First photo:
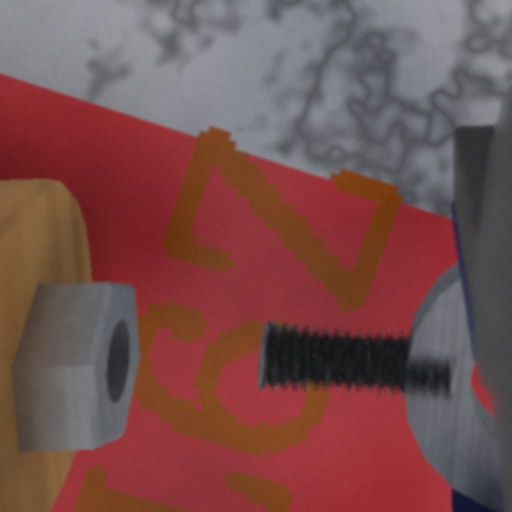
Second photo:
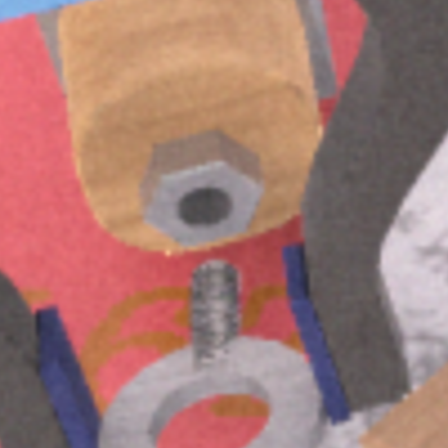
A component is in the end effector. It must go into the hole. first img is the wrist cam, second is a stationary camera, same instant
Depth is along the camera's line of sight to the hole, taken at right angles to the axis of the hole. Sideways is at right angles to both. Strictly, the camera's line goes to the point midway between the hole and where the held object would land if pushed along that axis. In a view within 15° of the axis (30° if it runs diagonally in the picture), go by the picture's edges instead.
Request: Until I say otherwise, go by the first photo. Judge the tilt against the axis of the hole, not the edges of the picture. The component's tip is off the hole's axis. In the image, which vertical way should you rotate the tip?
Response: Down
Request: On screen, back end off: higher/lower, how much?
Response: Lower, 6°
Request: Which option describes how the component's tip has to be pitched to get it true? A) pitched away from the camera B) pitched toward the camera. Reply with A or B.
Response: A
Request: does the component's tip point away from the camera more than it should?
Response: no
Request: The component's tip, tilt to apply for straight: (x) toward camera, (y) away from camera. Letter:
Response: y
